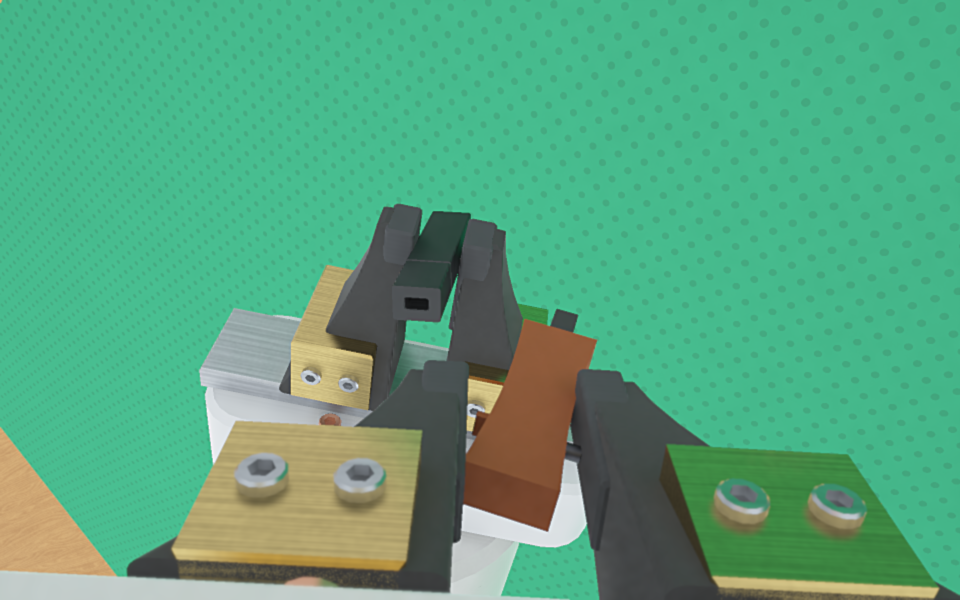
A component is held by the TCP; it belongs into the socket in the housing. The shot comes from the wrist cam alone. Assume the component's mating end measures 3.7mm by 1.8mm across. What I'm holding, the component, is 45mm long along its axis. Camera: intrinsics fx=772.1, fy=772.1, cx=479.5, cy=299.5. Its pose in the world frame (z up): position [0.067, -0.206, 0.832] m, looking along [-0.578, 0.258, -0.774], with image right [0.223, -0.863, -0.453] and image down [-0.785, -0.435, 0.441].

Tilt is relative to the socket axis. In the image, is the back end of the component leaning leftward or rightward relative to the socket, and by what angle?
Leftward, 7.0°
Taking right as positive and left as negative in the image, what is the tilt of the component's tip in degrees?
7.0°
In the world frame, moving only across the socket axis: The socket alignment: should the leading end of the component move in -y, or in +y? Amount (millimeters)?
+y, 22.7 mm
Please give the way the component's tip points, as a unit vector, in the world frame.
[-0.12, 0.20, -0.97]
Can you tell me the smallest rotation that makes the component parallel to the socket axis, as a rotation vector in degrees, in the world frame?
[7, 2, 0]
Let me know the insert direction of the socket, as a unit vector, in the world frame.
[-0.14, 0.31, -0.94]
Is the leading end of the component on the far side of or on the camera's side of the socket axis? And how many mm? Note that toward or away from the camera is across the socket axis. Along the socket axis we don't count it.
Camera's side, 9.4 mm
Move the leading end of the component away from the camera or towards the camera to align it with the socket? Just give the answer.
Away
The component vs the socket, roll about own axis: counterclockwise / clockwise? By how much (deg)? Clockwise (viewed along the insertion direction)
Clockwise, 10.0°
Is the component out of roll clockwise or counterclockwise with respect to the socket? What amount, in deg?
Clockwise, 10.0°
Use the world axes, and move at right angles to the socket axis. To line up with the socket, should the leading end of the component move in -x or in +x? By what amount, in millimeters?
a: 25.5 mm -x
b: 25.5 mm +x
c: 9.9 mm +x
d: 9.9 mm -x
d
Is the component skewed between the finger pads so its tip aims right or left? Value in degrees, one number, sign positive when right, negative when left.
13.9
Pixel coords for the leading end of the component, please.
(566, 315)
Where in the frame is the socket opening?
(416, 304)
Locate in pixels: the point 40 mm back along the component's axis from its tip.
(514, 470)
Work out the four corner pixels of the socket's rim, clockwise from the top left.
(404, 297), (428, 299), (428, 310), (404, 309)
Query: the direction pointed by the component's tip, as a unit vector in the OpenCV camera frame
[0.25, -0.42, 0.87]
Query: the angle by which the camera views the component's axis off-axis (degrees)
27.8°
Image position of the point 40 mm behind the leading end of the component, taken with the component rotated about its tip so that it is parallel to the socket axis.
(557, 476)
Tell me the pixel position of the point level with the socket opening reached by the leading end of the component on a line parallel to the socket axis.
(567, 293)
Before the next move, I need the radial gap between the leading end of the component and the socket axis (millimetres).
26.4 mm
